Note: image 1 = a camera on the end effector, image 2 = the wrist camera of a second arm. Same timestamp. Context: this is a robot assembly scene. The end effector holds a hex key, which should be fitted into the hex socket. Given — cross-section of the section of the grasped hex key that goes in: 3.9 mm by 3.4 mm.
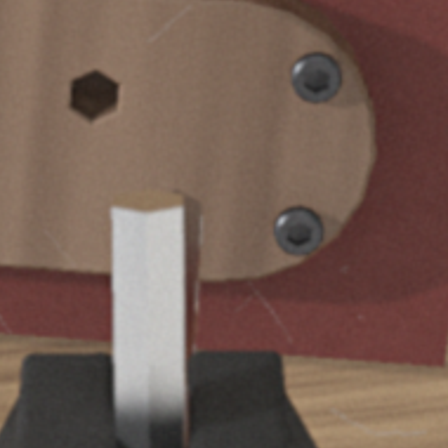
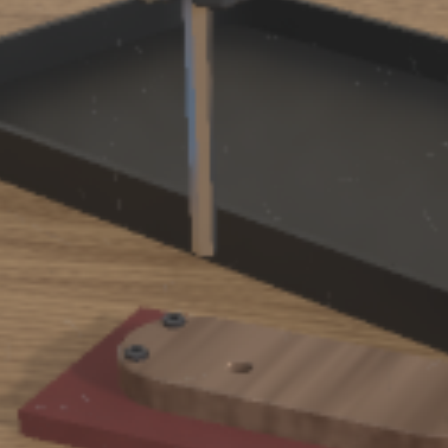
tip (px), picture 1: [178, 214]
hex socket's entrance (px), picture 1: [94, 96]
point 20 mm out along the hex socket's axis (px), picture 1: [90, 196]
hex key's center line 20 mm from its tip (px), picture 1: [169, 314]
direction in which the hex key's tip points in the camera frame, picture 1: [0.06, -0.26, 0.96]
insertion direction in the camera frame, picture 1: [0.01, -0.34, 0.94]
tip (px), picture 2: [204, 252]
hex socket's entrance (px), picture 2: [240, 367]
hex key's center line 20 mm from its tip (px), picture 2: [201, 136]
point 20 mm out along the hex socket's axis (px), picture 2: [236, 252]
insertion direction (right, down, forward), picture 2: [0.00, 0.85, 0.52]
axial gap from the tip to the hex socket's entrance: 18.4 mm
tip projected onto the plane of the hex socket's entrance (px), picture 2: [209, 355]
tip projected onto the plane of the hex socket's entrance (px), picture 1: [174, 121]
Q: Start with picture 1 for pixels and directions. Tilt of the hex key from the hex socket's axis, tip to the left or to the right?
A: right
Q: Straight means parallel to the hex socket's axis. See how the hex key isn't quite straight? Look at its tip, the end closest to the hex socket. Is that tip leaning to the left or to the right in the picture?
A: Right
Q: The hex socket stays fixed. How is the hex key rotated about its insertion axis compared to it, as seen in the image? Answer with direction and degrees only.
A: counterclockwise 6 degrees
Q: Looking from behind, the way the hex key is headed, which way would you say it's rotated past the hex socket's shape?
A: Counterclockwise.
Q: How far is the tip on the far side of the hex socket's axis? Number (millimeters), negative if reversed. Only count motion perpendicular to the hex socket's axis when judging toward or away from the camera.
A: 2.1
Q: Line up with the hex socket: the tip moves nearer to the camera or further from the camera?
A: nearer
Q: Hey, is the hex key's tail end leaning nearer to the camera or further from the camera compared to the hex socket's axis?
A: nearer
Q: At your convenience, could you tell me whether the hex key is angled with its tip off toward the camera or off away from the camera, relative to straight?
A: Away
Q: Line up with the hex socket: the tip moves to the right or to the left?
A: left
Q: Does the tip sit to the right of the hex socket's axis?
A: yes
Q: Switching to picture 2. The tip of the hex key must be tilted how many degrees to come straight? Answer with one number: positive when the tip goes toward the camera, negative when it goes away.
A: +6°
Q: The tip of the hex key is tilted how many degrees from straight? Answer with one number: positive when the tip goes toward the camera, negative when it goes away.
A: -6°
